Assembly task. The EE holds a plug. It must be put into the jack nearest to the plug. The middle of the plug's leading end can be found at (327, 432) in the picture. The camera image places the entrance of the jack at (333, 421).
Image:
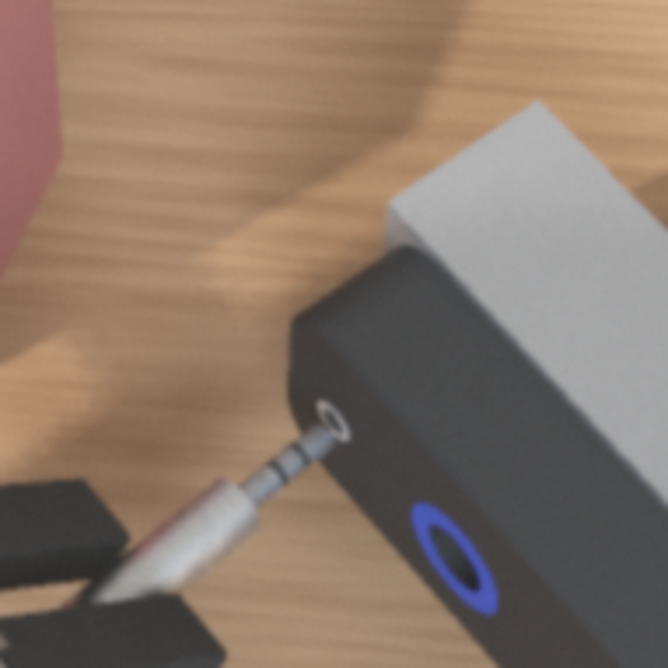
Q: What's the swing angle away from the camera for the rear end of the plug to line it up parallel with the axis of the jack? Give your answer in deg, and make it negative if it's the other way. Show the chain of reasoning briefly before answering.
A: If it were straight, the plug would be seen about 72° from end-on
It's seen about 71° from end-on
Its rear end leans 72 - 71 = 1° nearer to the camera, so its leading end points further from the camera
Final answer: 1

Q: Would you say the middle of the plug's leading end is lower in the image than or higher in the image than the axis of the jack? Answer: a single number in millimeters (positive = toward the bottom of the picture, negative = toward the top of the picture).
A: 0.7
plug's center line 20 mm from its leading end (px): (200, 534)
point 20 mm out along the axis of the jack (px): (199, 515)
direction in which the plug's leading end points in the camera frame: [0.74, -0.56, 0.37]
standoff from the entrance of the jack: 1.7 mm
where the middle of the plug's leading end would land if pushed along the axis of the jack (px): (338, 424)
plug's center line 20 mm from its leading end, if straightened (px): (193, 527)
